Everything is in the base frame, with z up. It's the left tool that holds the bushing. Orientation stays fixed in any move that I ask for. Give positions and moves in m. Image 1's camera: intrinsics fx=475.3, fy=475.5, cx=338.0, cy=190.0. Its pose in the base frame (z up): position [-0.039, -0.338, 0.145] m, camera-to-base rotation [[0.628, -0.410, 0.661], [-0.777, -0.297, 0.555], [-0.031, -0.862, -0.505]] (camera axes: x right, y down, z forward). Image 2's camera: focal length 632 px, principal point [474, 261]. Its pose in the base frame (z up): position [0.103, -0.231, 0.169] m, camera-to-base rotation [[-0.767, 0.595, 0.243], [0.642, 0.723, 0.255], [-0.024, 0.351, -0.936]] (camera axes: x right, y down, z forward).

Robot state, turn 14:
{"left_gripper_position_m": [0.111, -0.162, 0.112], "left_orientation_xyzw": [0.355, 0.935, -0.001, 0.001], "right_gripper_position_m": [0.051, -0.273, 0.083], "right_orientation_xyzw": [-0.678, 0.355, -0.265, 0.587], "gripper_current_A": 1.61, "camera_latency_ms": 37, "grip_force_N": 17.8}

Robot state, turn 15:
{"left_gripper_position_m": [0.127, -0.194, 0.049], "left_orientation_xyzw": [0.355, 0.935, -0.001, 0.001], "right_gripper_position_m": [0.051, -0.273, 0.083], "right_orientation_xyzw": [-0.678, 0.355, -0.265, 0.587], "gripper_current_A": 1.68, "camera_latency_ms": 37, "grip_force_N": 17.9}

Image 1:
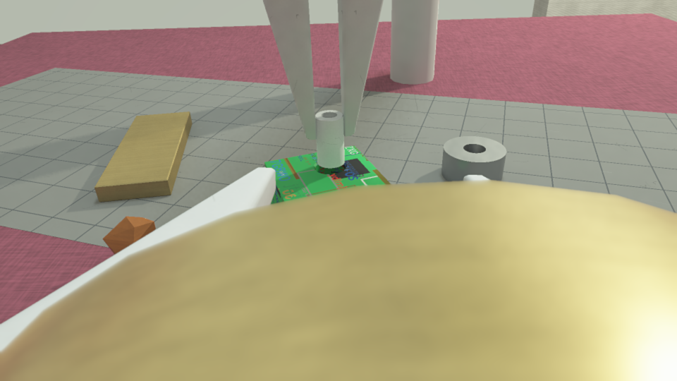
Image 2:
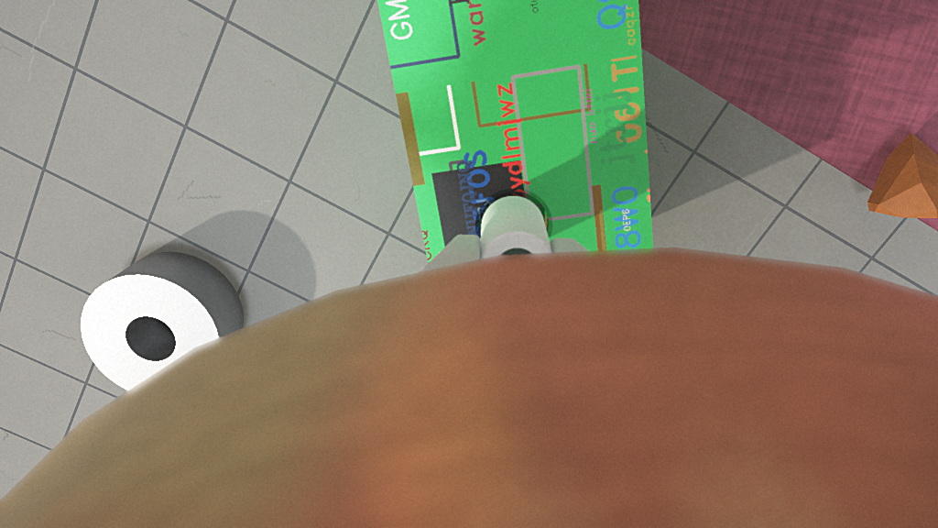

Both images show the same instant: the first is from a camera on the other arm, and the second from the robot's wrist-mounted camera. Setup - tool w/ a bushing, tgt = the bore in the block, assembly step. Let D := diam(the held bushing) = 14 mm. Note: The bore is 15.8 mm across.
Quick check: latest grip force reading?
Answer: 17.9 N
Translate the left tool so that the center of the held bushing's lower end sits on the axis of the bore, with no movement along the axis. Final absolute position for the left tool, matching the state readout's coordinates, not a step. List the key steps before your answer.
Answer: Now at [0.127, -0.194, 0.049]
Move by [0.000, 0.001, 0.000]
x: 0.127 + 0.000 = 0.127
y: -0.194 + 0.001 = -0.193
z: 0.049 + 0.000 = 0.049
So: [0.127, -0.193, 0.049]
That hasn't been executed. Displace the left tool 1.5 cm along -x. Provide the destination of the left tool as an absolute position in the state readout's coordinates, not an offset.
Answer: [0.112, -0.194, 0.049]
